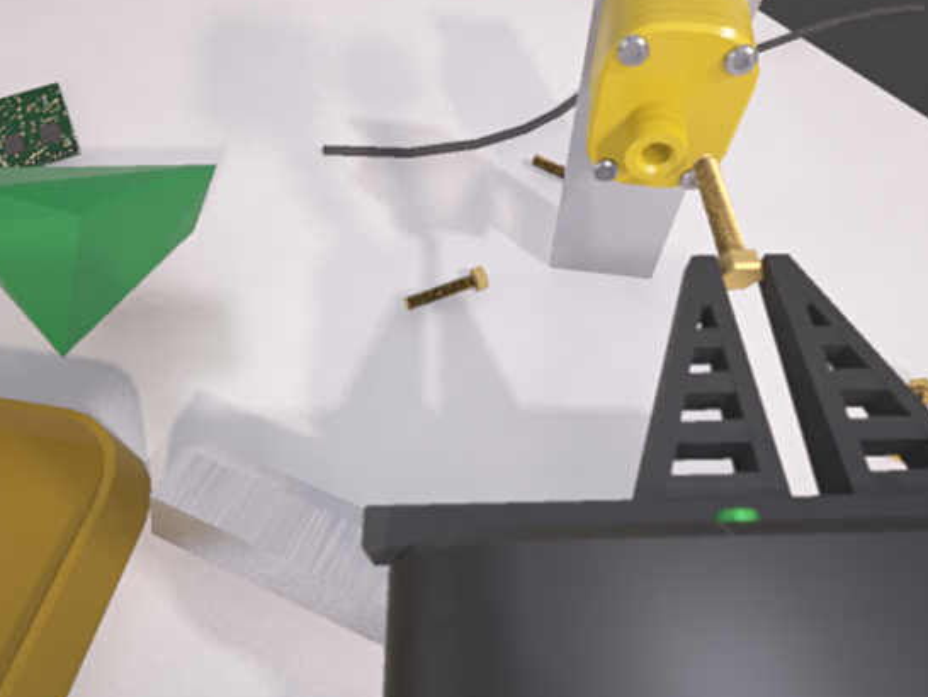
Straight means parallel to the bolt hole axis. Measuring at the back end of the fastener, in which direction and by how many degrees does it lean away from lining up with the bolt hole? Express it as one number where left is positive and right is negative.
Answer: -8°
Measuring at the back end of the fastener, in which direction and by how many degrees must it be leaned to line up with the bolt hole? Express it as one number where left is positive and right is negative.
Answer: +8°
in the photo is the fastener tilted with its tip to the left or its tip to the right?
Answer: left
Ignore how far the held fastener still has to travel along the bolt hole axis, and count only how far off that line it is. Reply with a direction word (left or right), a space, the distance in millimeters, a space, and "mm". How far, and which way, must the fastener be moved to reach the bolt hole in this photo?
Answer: left 9 mm
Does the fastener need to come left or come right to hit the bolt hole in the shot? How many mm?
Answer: Left, 9 mm
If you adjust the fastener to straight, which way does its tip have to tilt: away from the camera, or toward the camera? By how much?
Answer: Away from the camera, 5 degrees
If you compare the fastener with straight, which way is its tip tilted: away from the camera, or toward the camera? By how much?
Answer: Toward the camera, 5 degrees
